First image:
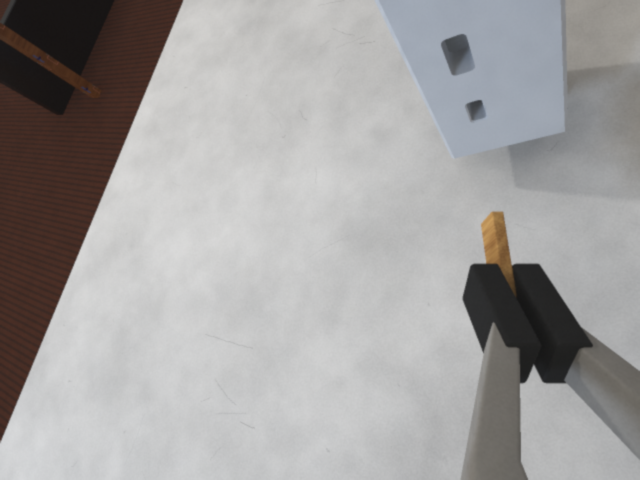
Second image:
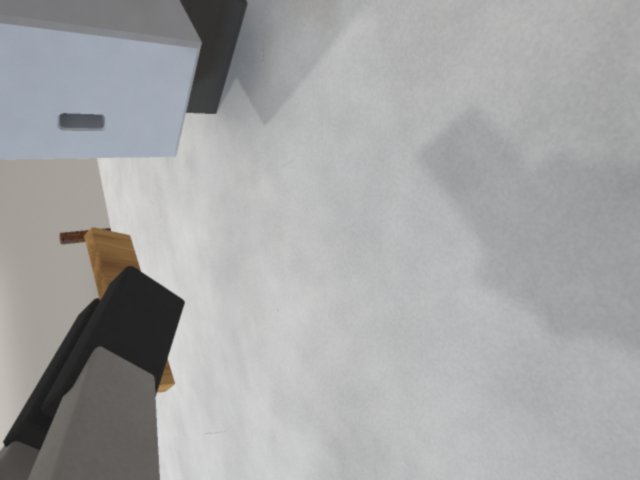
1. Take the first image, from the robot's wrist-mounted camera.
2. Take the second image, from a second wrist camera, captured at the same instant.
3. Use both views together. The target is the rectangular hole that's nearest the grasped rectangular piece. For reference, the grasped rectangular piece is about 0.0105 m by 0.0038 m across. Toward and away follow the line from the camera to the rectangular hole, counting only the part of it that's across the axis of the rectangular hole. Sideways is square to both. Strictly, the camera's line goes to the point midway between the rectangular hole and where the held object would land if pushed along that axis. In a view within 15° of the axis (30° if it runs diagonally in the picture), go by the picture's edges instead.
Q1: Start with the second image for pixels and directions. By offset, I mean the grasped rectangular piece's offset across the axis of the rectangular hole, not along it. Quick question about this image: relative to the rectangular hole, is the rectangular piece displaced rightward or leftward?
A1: It's displaced leftward.

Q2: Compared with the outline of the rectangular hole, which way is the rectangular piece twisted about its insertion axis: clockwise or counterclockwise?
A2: It's twisted clockwise.

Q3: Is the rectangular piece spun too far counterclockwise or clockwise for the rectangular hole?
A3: Clockwise
